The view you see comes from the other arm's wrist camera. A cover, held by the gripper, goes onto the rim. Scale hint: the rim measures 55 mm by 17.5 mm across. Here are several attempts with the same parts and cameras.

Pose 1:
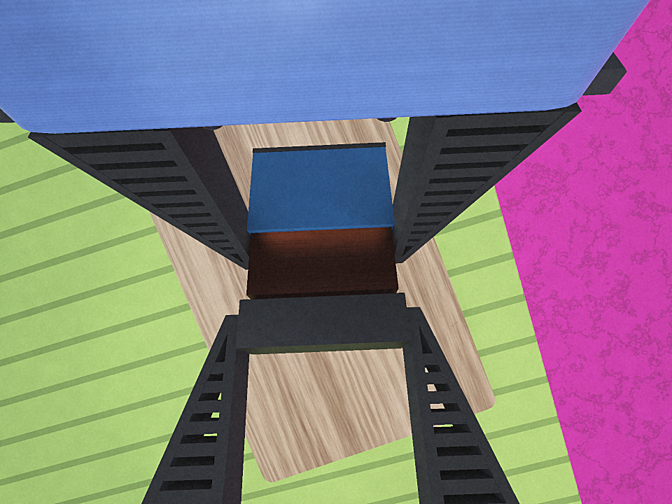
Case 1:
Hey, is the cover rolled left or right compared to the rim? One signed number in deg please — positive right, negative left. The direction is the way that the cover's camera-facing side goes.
0

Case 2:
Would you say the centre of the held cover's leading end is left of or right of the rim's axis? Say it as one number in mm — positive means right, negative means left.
0.0

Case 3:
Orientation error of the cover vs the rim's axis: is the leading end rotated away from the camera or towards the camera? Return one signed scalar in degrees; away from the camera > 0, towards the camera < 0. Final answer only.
0

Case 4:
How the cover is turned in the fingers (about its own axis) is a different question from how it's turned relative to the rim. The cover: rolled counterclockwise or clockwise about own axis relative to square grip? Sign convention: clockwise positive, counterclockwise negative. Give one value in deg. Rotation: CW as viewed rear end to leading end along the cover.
0

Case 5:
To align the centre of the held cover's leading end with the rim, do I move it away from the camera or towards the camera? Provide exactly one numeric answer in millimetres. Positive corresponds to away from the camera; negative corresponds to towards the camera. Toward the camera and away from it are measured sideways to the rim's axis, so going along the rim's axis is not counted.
0.0
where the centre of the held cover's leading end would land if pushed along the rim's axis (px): x=323, y=298

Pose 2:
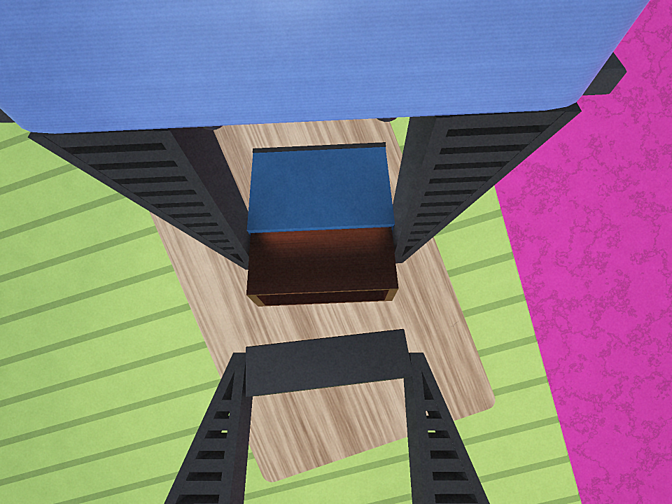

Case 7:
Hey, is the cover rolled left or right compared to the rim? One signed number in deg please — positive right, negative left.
+2

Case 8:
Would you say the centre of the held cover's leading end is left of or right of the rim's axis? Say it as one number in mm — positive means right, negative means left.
+0.6

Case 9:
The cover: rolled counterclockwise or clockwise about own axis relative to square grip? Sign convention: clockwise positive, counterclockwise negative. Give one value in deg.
0

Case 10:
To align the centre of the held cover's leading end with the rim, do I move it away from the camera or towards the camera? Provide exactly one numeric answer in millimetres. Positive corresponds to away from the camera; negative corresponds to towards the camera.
-10.3
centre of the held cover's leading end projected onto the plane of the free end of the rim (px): x=325, y=304

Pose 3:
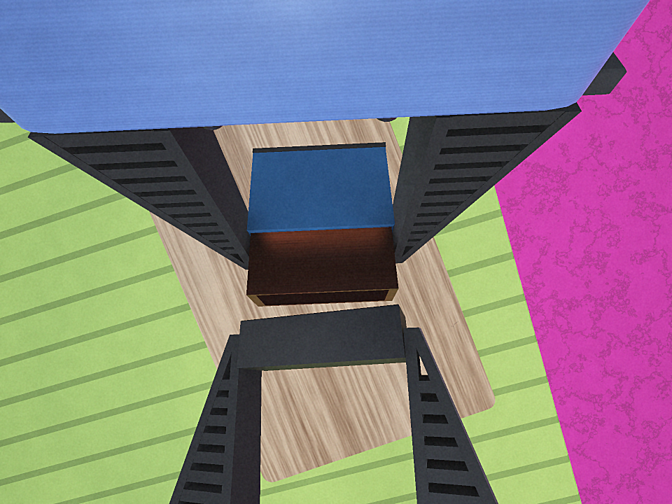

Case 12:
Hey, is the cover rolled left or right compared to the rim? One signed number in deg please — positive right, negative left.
-15

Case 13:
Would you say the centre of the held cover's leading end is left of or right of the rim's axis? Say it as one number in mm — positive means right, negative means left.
0.0

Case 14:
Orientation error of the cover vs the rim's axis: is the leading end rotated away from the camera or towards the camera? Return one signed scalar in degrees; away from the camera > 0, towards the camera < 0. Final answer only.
0

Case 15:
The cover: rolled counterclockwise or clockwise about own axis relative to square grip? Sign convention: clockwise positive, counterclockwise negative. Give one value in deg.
0

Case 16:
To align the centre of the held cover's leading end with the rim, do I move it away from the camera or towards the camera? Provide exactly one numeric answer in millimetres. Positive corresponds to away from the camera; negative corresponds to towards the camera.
-0.4
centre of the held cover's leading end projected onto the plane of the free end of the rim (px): x=323, y=298

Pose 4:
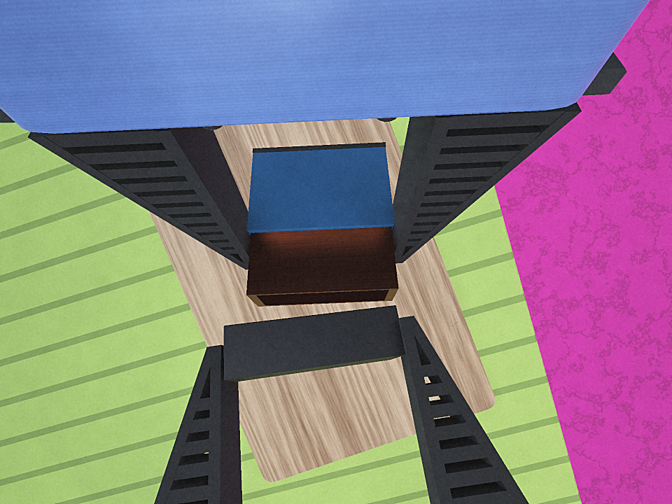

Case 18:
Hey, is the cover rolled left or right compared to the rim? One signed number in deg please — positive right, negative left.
+7

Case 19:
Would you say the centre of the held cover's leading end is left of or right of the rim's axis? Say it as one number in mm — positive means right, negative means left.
-4.5

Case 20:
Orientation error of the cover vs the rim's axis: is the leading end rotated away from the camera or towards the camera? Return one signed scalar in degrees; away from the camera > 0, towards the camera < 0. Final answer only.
-1

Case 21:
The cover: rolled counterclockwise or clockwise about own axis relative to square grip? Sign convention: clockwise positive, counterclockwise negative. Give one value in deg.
+9

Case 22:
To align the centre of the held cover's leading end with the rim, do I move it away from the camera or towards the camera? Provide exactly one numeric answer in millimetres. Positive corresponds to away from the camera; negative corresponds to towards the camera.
+2.2
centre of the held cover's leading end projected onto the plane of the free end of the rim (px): x=311, y=296

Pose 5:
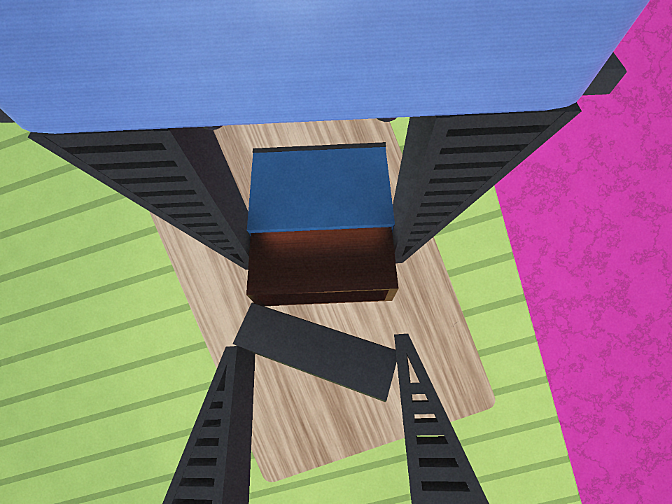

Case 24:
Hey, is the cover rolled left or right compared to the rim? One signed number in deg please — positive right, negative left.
-6

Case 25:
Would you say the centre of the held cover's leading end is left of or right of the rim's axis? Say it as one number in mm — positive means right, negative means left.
+0.4

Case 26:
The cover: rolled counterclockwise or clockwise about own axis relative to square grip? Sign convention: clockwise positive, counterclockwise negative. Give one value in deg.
+7

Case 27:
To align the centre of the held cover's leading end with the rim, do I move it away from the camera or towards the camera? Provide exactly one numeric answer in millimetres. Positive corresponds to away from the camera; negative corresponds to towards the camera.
-8.5
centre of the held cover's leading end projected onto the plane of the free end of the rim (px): x=324, y=303

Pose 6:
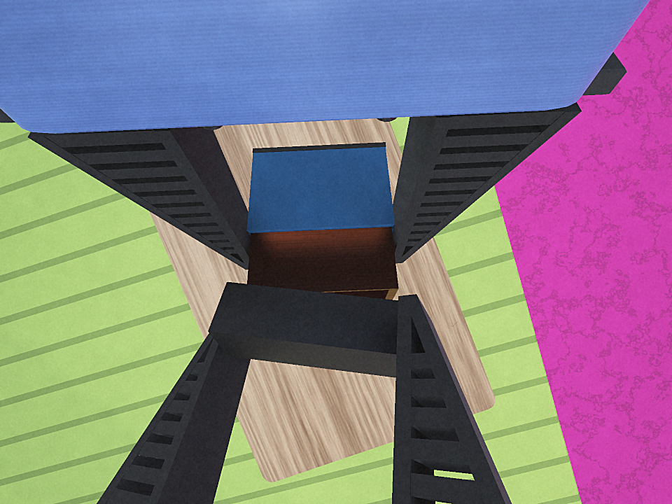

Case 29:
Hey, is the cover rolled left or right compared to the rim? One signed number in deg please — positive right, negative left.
0

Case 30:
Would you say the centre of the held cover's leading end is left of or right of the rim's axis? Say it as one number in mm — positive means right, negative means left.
-1.3

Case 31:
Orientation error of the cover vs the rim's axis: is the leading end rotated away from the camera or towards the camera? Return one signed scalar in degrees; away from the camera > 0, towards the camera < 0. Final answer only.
+13

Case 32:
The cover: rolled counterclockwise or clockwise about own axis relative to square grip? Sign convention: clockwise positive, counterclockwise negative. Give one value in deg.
+26

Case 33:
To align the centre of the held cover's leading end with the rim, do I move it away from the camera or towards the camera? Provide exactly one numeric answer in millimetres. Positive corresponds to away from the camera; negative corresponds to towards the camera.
+15.3
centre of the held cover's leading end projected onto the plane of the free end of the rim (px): x=319, y=286

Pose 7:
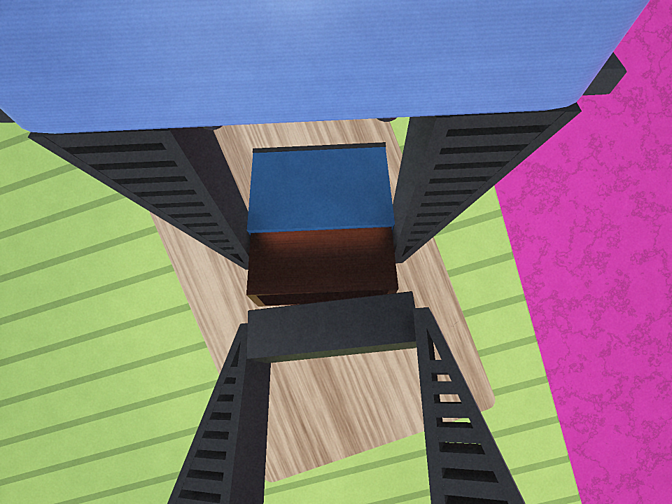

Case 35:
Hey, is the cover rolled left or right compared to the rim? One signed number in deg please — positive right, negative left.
-6

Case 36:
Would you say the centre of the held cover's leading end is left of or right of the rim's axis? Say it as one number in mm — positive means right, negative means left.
+3.3

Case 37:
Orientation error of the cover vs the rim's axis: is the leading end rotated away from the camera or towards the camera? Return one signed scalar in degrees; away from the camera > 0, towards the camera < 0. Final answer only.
0

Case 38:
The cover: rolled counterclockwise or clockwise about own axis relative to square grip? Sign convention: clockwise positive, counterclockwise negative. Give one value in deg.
+14

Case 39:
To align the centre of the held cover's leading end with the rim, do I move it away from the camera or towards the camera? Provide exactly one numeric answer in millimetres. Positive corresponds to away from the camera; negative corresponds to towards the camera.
+0.4
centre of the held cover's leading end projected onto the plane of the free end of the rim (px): x=332, y=297

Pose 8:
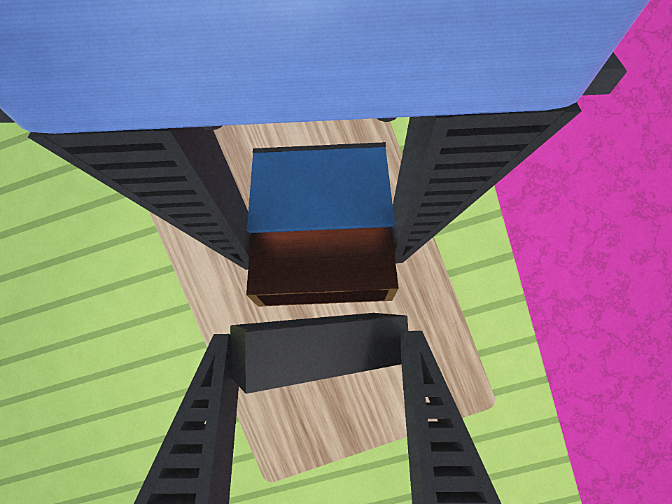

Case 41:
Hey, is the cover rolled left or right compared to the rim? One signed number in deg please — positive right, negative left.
+29

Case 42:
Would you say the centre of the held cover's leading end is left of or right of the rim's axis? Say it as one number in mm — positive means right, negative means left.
-0.5

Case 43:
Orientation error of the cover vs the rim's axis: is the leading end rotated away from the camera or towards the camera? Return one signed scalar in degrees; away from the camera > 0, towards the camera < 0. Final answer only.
-17

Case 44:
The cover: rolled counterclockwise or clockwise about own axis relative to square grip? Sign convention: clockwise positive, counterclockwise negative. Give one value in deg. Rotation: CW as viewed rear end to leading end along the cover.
+30

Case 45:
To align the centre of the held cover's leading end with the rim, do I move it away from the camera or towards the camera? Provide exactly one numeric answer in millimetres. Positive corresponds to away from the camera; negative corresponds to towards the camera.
+8.6
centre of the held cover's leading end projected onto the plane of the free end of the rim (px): x=322, y=291
